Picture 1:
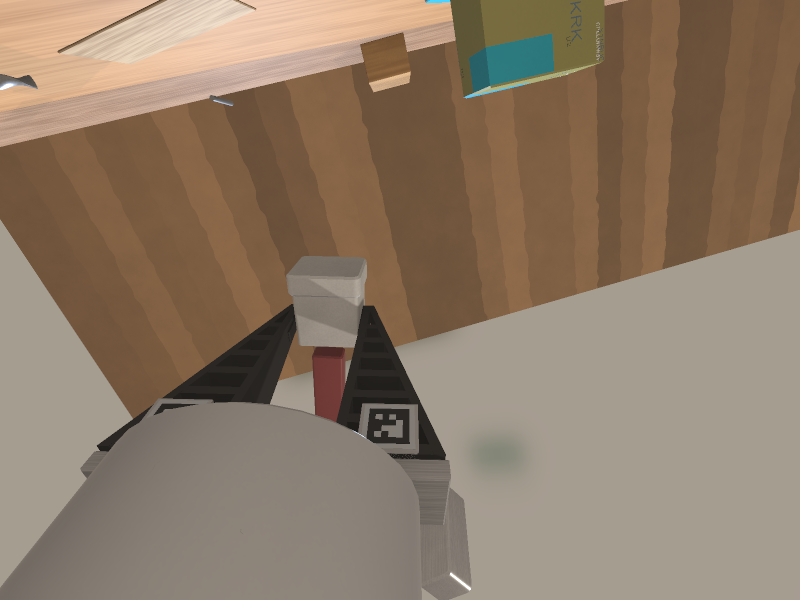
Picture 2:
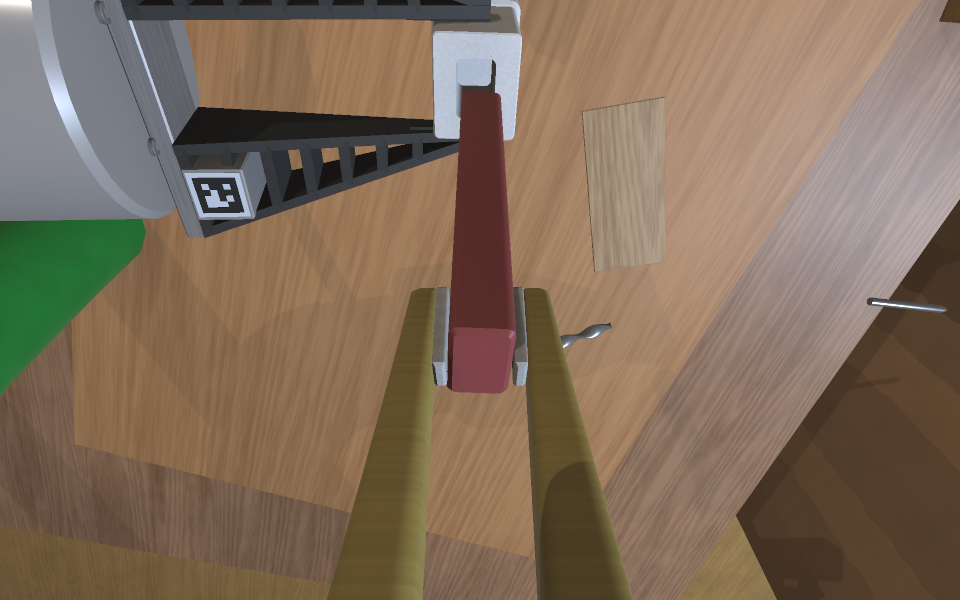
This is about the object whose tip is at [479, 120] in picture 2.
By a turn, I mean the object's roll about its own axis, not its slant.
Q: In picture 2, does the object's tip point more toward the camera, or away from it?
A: Away
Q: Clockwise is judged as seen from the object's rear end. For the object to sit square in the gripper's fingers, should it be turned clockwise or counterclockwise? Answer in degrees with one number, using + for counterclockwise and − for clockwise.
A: 3
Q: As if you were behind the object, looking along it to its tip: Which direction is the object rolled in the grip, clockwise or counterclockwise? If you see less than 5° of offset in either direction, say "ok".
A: ok
